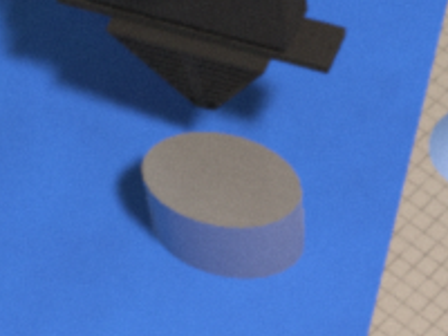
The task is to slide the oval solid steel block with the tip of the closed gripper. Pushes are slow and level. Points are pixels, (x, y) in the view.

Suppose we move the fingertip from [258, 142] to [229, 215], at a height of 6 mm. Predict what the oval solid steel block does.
It slides along with almost no turn.
